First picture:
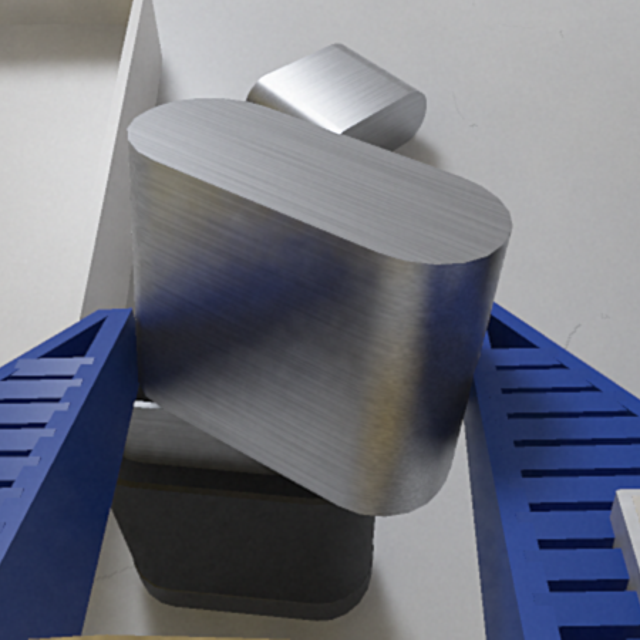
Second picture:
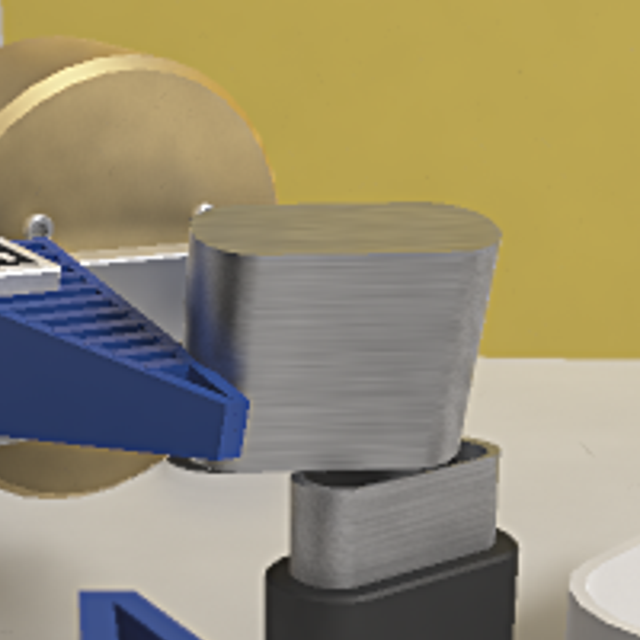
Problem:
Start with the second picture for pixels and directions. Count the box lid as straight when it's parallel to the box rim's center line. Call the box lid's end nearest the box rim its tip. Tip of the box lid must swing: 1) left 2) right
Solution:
2
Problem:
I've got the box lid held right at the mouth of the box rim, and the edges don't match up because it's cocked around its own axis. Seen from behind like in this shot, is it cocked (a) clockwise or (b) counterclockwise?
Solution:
a
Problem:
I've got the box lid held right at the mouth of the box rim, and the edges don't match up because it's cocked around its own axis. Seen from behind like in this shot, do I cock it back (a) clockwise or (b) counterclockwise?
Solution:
b
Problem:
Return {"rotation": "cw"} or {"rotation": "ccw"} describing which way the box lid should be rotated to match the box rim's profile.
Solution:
{"rotation": "ccw"}
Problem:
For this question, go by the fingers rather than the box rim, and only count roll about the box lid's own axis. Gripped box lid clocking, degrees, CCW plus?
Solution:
-29°
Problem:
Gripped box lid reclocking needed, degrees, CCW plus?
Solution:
+29°
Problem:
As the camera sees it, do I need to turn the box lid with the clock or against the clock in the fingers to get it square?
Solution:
against
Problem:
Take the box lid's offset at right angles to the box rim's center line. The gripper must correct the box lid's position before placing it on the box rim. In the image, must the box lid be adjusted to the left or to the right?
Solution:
To the right
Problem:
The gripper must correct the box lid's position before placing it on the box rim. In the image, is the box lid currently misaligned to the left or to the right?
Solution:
To the left
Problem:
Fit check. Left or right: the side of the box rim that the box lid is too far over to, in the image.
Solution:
Left
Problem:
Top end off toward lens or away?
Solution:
toward
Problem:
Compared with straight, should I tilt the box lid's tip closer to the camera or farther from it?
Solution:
Closer to the camera.
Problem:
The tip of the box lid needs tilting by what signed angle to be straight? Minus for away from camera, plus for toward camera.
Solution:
+13°
